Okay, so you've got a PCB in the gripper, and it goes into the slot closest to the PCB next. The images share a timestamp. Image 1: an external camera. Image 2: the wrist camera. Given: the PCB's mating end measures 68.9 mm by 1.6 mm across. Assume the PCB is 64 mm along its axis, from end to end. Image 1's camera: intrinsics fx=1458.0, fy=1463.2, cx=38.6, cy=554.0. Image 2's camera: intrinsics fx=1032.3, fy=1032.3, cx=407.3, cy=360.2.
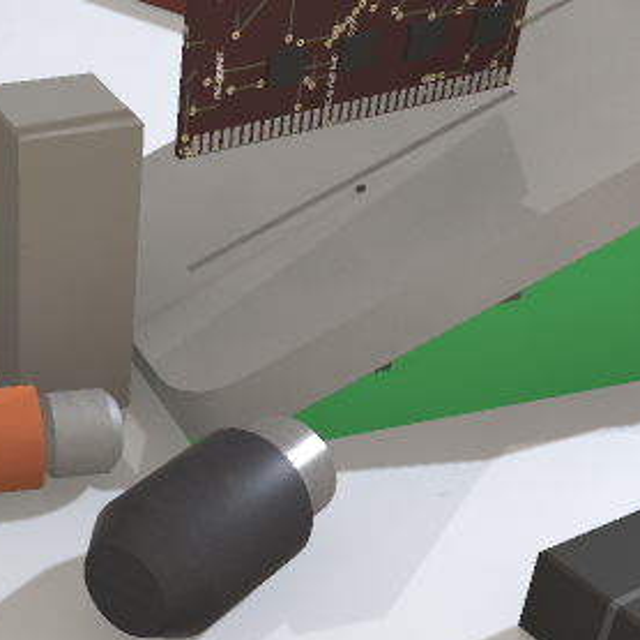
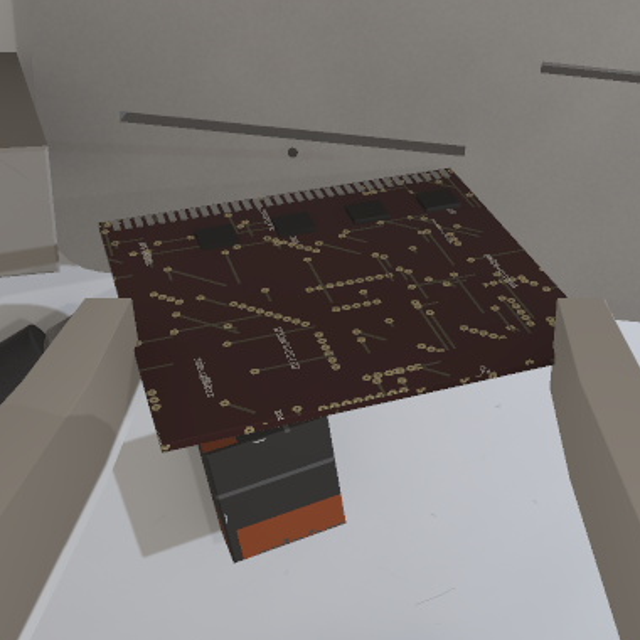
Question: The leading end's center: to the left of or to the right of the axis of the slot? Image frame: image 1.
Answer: Right

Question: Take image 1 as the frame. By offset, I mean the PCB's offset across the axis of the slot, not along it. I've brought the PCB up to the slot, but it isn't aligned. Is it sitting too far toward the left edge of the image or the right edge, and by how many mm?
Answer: The right edge, 2.2 mm
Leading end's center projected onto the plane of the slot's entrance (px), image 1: (367, 196)
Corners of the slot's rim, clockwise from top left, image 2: (123, 111), (461, 145), (460, 156), (123, 122)
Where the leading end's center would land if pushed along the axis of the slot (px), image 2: (291, 166)
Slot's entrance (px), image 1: (350, 180)
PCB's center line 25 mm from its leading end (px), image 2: (321, 262)

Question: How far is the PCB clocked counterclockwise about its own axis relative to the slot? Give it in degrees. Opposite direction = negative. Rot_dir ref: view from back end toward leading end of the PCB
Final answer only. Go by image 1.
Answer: 6.0

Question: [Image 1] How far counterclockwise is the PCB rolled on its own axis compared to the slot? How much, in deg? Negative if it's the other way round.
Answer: 6.0
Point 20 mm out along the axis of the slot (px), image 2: (283, 169)

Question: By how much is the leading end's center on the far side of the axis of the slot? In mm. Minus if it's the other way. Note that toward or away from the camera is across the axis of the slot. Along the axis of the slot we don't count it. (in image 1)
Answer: -6.5

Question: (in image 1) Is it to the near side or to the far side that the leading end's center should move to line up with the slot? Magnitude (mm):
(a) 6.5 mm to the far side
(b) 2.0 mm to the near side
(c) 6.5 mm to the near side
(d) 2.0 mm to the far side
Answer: a
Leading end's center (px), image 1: (347, 120)
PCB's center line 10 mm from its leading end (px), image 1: (356, 65)
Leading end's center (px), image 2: (283, 197)

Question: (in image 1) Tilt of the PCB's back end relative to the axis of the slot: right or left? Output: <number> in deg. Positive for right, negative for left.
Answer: 21.3
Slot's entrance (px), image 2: (293, 134)
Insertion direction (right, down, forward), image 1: [0.36, 0.65, 0.67]

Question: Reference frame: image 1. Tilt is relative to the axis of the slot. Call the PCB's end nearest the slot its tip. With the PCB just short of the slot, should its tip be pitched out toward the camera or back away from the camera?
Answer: Back away from the camera

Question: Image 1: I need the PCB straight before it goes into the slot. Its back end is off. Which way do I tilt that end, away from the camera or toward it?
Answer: Toward the camera.
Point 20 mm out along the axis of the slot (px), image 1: (326, 89)
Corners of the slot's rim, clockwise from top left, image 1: (189, 265), (507, 91), (513, 95), (194, 270)
